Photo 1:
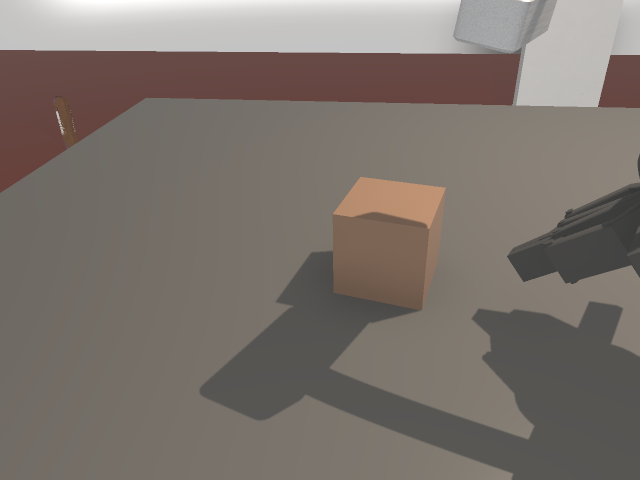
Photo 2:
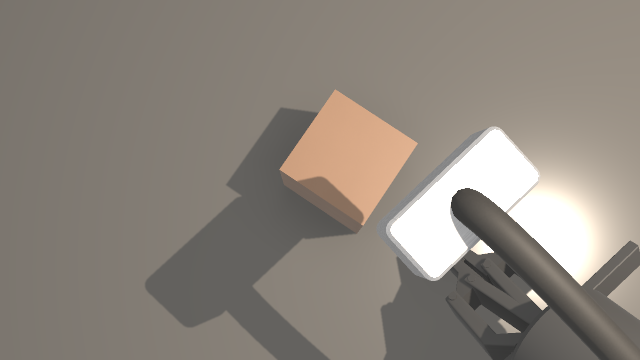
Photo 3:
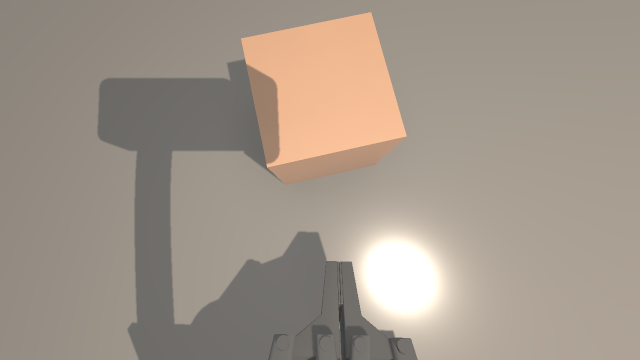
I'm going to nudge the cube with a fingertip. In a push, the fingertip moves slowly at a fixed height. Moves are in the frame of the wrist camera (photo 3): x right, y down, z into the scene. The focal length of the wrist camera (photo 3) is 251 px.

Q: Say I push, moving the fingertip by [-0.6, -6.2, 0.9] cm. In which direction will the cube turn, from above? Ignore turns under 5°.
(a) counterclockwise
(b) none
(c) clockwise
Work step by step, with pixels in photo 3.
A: The push goes from [337, 271] to [325, 146].
In photo 3, it goes mostly up.
The center of mass is at [320, 113].
The push's line passes through the center of mass.
Pushing up, through the center of mass, slides it with almost no turn.
Answer: b

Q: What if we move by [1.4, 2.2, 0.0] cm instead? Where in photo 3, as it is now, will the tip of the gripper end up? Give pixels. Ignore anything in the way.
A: [367, 317]

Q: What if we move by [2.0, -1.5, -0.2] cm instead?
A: [379, 240]
